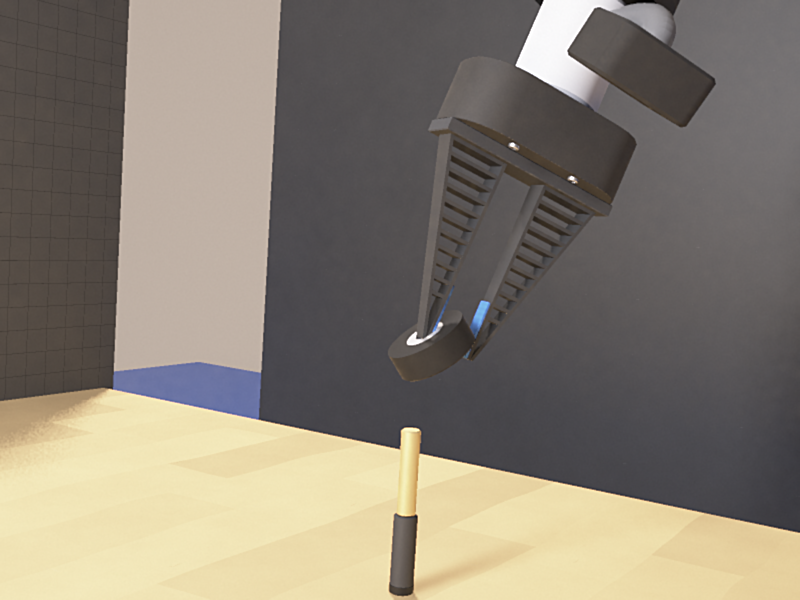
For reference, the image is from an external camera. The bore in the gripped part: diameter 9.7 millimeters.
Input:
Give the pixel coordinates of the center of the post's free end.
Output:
(411, 429)

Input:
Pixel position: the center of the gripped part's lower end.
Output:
(438, 357)

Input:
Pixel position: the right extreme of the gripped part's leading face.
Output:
(475, 339)

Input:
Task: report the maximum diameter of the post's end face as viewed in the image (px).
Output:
16

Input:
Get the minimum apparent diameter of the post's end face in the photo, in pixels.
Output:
3

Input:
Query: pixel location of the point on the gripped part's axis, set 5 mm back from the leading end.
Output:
(433, 348)

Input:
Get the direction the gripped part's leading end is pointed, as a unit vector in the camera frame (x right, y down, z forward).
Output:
[0.48, 0.83, 0.27]

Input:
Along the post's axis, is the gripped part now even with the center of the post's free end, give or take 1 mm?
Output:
No

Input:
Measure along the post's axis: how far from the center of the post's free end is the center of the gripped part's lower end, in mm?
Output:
36.6 mm

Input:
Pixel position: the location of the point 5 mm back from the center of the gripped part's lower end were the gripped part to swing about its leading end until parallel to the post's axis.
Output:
(439, 346)

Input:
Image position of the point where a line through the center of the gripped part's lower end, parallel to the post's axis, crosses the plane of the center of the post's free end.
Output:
(433, 435)

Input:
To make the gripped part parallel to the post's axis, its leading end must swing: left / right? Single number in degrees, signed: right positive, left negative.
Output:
-31.9

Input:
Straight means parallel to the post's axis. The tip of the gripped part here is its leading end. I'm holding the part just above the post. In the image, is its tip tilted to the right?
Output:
Yes

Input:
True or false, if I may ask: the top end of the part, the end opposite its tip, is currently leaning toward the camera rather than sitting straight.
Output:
True

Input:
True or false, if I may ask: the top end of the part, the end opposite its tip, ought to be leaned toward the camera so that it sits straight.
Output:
False

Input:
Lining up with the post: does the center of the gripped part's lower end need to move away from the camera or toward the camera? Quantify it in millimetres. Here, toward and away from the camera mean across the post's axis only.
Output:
Hard to tell from this view: somewhere between 4.0 mm away and 14.0 mm away. I'd look again from closer, or from another side.

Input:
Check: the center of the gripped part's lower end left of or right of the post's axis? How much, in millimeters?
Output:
10.5 mm right

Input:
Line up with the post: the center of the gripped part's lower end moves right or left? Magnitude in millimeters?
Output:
10.5 mm left

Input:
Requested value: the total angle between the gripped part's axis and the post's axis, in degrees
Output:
35.0
